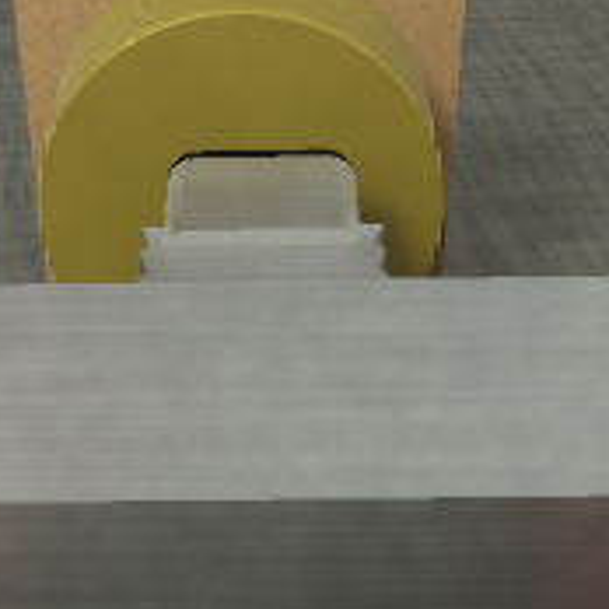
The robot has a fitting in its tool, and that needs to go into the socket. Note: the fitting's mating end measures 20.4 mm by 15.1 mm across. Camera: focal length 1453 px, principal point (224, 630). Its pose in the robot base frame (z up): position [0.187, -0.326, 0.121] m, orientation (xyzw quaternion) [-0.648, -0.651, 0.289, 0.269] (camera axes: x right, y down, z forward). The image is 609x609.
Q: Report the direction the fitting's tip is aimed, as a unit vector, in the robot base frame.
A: [-1.00, 0.00, 0.00]

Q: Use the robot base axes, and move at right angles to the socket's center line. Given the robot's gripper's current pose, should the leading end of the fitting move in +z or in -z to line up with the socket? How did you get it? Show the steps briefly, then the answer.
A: Move right ≈ -0.1 mm, along [0.00, 1.00, 0.00]
Move away from the camera ≈ 5.6 mm, along [0.00, 0.00, -1.00]
z: -0.1 × 0.0 + 5.6 × -1.0 = -5.6 mm
=> -z

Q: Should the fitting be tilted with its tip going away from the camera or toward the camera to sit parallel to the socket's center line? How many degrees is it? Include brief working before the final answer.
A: If it were straight, the fitting would be seen about 28° from end-on
It's seen about 28° from end-on
Its back end leans 28 - 28 = 0°
=> 0°

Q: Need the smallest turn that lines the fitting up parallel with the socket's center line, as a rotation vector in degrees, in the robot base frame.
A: [0, 0, 0]

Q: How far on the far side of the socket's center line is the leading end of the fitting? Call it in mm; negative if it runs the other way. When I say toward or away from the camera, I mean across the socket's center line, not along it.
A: -5.6

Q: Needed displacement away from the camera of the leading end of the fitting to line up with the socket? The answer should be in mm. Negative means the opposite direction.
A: 5.6

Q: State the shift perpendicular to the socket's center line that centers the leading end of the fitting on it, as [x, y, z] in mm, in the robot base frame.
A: [0.0, 0.0, -5.6]

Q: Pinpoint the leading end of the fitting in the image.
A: (261, 217)

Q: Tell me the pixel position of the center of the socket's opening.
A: (261, 216)

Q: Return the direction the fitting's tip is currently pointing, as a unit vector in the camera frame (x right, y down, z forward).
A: [0.01, -0.69, 0.73]

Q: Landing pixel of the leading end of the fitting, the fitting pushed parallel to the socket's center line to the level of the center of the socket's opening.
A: (261, 172)
